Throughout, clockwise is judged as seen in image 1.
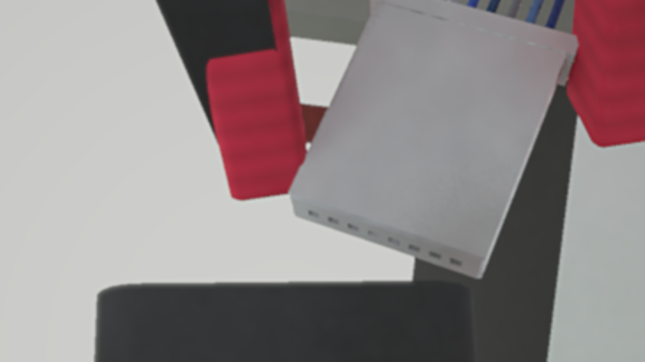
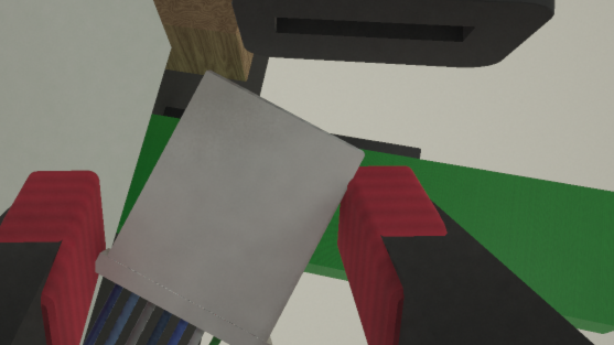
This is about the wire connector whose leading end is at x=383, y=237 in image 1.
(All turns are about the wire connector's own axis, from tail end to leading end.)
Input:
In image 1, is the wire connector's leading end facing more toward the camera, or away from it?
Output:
toward
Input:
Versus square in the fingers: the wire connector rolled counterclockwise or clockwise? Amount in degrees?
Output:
clockwise, 1°
